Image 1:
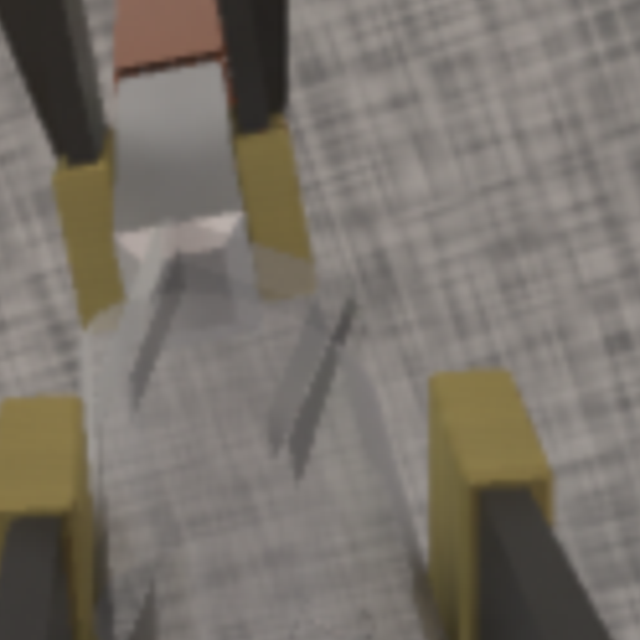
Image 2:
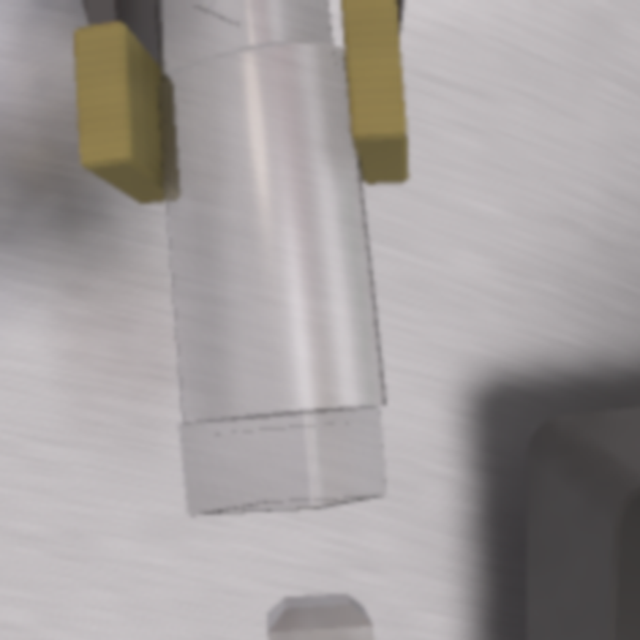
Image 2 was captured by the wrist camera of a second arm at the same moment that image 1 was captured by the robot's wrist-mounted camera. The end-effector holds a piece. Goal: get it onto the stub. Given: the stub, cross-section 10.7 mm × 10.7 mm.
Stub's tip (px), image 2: x=317, y=600
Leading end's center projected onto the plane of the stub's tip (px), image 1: x=218, y=289
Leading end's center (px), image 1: x=222, y=335
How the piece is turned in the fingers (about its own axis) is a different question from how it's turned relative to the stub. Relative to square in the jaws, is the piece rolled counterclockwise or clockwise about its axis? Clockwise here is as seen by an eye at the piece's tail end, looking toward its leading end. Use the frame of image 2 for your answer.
Clockwise
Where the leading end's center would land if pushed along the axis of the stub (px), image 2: x=295, y=601
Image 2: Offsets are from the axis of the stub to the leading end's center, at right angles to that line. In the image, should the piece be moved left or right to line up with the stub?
Right
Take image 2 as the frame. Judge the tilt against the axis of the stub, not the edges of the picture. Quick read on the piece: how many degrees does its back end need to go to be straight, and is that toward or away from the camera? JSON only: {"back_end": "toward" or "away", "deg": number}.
{"back_end": "toward", "deg": 2}
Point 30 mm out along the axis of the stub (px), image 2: x=300, y=313
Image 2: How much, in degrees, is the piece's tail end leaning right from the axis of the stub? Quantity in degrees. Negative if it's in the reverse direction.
-2
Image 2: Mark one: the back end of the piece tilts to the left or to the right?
left
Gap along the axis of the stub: 10.2 mm
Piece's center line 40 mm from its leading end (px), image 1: x=267, y=593
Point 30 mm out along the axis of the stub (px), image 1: x=199, y=443
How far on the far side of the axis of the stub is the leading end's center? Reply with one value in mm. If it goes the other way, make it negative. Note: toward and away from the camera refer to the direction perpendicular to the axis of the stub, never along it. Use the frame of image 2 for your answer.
+0.1
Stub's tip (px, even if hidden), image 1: x=190, y=292
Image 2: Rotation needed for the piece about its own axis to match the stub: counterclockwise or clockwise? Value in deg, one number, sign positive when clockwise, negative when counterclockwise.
-31
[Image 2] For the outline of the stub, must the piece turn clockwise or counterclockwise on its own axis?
Counterclockwise
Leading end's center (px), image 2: x=289, y=505
